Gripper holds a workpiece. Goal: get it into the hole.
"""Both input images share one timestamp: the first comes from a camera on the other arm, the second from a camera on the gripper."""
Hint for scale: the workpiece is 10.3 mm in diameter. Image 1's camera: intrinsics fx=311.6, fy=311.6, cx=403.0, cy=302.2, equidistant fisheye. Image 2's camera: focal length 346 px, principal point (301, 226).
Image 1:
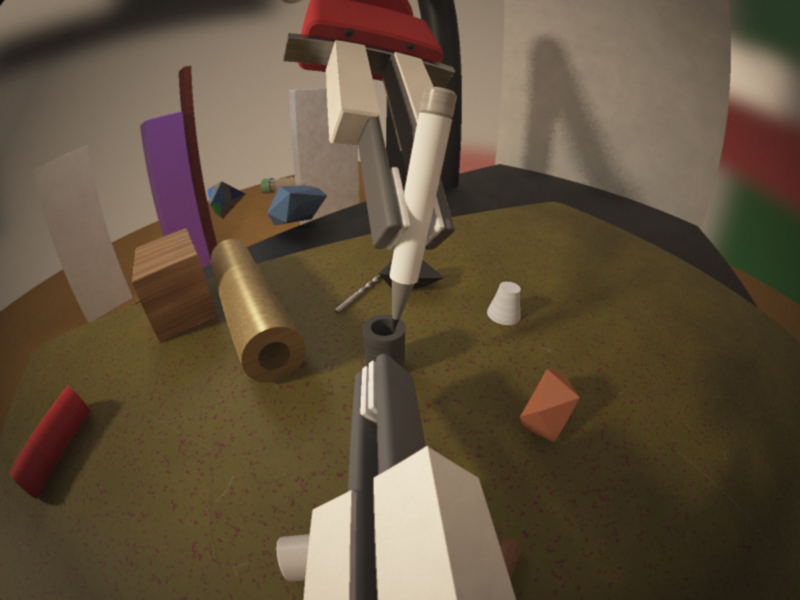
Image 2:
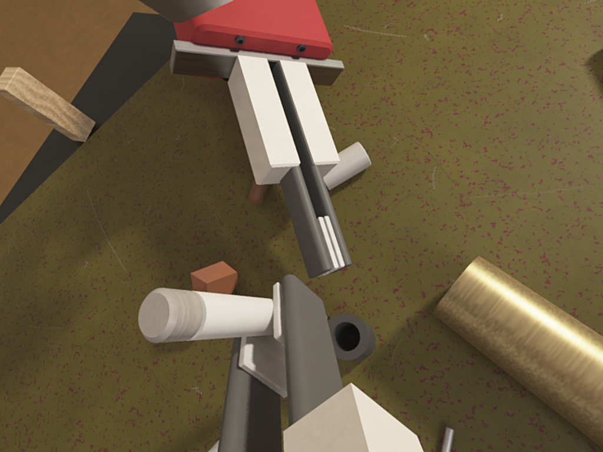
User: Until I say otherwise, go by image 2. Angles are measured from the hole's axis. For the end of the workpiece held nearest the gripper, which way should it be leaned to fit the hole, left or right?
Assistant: right
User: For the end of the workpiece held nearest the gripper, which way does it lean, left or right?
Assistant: left
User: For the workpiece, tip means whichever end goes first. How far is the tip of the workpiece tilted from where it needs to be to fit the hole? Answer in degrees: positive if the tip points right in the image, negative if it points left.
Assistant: +8.2°
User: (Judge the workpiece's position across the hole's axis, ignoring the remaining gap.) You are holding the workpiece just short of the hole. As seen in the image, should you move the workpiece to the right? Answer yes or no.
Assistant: Yes
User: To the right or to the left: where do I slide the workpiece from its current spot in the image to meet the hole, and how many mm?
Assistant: To the right, 6 mm
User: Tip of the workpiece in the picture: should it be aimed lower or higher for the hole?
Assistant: lower
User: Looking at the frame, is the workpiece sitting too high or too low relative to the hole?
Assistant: Too high
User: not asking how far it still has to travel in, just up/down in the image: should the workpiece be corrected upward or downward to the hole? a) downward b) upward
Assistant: a
